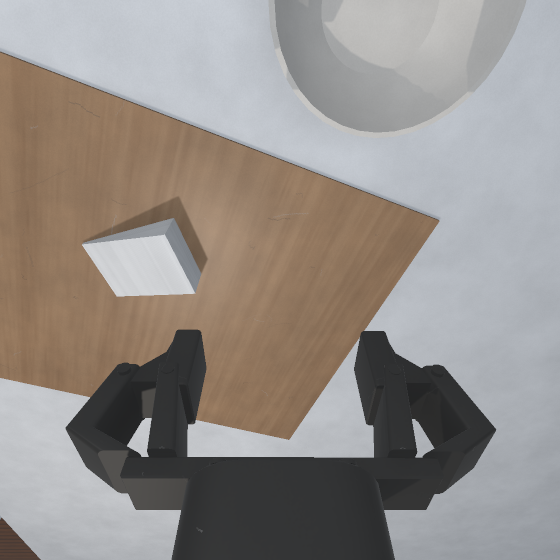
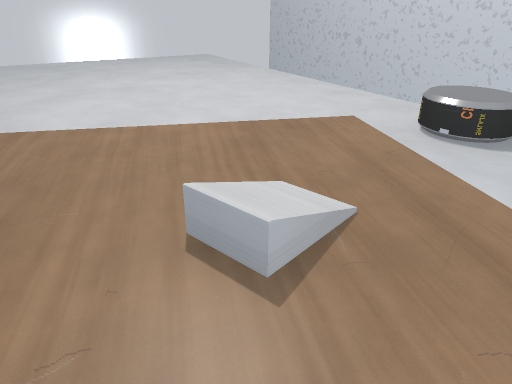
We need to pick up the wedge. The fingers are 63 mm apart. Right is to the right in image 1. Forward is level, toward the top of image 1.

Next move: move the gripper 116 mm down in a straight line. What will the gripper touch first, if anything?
Nothing
